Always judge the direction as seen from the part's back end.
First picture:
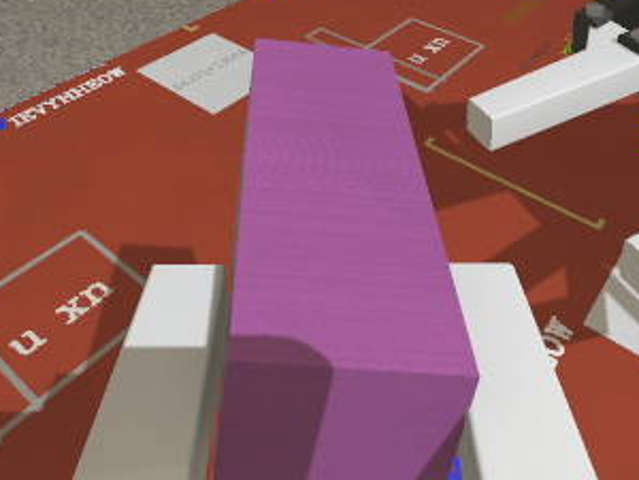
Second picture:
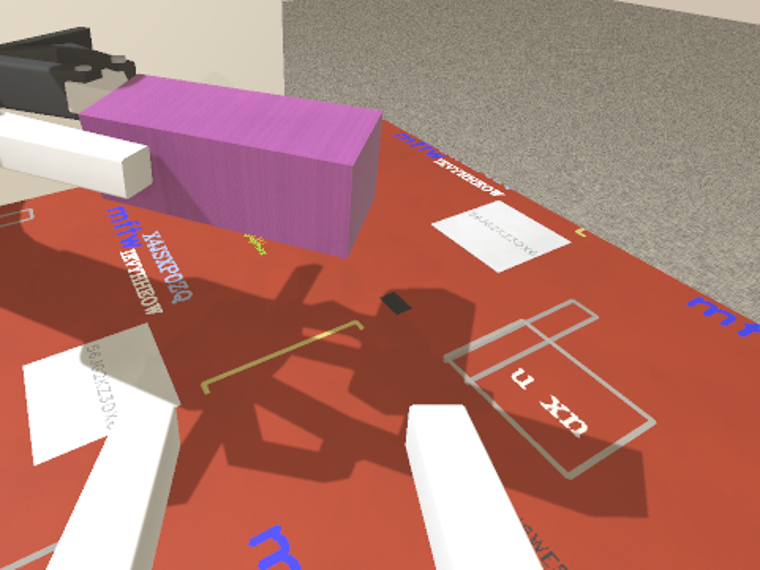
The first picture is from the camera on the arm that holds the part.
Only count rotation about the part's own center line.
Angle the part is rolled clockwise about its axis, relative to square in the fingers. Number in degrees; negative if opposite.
8.6
